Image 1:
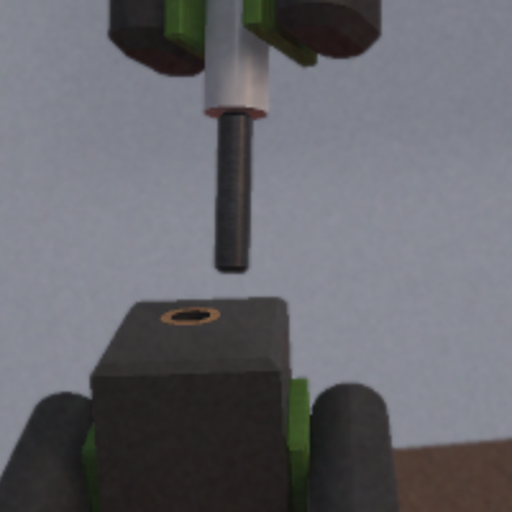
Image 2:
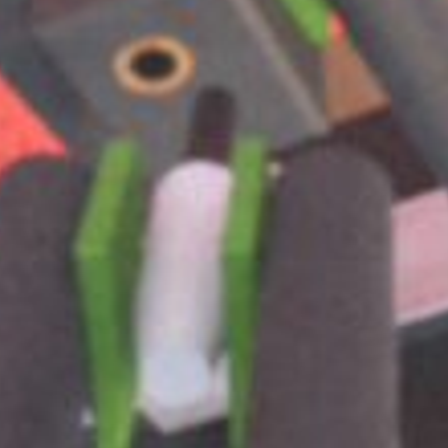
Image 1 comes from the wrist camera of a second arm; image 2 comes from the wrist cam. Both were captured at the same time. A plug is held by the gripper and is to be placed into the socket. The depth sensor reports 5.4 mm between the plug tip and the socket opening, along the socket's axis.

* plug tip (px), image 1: [231, 272]
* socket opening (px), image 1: [190, 316]
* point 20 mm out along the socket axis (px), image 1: [178, 141]
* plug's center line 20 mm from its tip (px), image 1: [236, 96]
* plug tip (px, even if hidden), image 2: [215, 102]
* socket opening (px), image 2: [153, 65]
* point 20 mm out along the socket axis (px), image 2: [154, 234]
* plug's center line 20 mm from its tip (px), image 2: [199, 216]
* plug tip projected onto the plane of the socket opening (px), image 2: [213, 60]
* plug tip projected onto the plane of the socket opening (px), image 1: [234, 319]
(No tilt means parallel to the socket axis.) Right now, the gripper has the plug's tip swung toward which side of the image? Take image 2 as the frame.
Right
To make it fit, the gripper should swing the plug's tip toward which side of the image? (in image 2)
Left
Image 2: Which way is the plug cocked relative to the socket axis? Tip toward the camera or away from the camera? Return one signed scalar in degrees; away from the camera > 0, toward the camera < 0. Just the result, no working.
19
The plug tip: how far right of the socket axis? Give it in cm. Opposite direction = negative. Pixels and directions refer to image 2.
0.55
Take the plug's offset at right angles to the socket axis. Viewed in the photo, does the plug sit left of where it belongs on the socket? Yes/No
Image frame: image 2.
No
